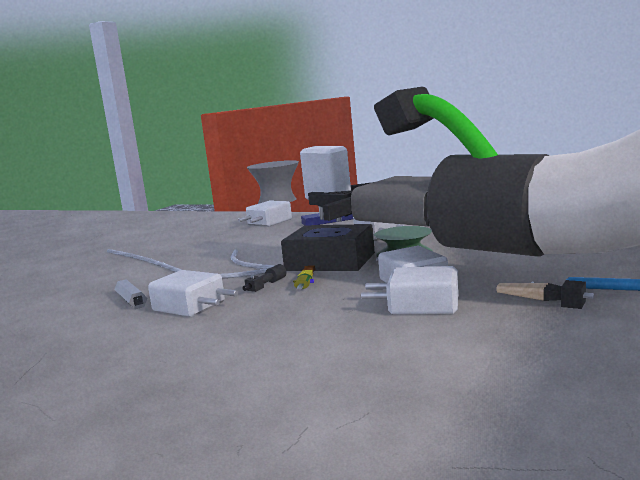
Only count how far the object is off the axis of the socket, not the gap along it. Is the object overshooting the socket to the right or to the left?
right

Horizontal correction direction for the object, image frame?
left

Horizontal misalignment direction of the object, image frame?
right
